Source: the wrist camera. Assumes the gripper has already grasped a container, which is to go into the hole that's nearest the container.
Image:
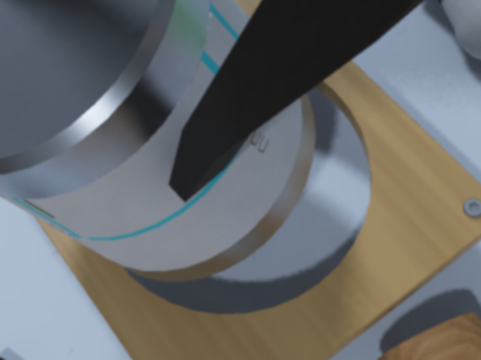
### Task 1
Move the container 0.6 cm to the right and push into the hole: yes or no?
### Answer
No. Swing the container's back end 17° to the right and 11° nearer to the camera, pivoting on its bottom. Then make that move, and push it straight in.
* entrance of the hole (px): [226, 174]
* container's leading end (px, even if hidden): [195, 159]
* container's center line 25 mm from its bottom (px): [140, 112]
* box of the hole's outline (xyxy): [92, 51, 371, 314]
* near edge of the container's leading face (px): [225, 265]
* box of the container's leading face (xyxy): [96, 54, 309, 274]
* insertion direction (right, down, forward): [0.23, 0.41, 0.88]
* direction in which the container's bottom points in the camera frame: [0.54, 0.44, 0.72]
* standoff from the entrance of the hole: 1.0 cm
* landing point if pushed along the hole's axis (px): [201, 173]
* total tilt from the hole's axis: 20°
